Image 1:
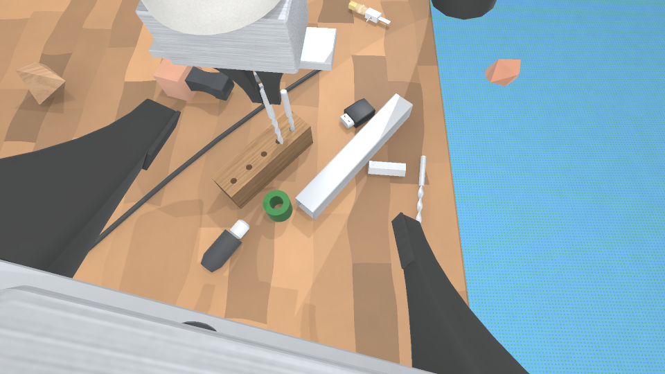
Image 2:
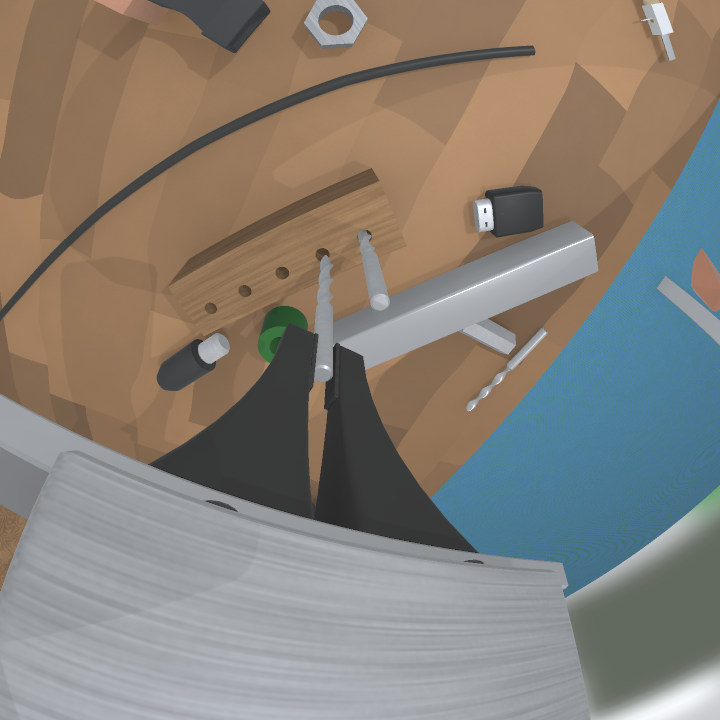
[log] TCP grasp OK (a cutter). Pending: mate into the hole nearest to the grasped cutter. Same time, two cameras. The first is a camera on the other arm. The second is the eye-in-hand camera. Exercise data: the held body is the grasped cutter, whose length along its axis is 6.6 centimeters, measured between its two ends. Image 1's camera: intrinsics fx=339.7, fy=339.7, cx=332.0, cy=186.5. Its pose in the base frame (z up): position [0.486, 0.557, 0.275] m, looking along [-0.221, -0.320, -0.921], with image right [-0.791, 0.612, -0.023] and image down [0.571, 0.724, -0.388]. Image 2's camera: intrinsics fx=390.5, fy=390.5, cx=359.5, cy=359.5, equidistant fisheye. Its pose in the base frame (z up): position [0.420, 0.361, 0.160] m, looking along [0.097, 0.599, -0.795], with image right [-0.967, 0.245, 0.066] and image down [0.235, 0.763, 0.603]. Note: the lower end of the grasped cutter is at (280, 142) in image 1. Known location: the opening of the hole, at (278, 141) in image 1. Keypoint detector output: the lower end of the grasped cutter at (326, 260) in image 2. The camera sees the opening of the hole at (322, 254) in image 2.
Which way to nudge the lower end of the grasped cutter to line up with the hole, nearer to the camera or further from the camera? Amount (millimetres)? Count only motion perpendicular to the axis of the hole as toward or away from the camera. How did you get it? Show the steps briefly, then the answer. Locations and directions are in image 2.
Image 2: leading end at (326, 260), hole at (322, 254)
Image 1: leading end at (280, 142), hole at (278, 141)
Let g be the gap along the axis, d the offset away from image 2's camera, and s the offset to the right in image 2
s ≈ 1.7 mm
In image 2 it looks 2.1 mm out along the axis: 0.37 g + 0.93 d - 0.02 s = 2.1
In image 1 it looks -1.4 mm out along the axis: 0.53 g - 0.85 d = -1.4
Solving: g = 0.6 mm, d = 2.0 mm
So: Nearer, 2.0 mm
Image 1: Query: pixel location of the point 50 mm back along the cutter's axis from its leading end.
(268, 105)
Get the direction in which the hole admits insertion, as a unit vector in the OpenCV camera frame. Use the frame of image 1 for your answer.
[0.02, 0.39, 0.92]
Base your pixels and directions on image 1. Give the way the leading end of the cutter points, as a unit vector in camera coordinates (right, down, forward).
[0.04, 0.40, 0.92]
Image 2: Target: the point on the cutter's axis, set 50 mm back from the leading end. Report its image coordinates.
(323, 335)
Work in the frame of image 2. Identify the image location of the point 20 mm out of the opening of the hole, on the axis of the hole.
(321, 278)
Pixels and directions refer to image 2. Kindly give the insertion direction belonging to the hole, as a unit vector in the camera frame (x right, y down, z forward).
[-0.07, -0.60, 0.80]
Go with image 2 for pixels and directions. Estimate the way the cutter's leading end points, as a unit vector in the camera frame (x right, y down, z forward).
[-0.06, -0.59, 0.81]
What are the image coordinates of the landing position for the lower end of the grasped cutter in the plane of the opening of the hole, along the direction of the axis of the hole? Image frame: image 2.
(326, 260)
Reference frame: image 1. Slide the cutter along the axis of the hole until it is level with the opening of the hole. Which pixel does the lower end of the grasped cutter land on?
(281, 142)
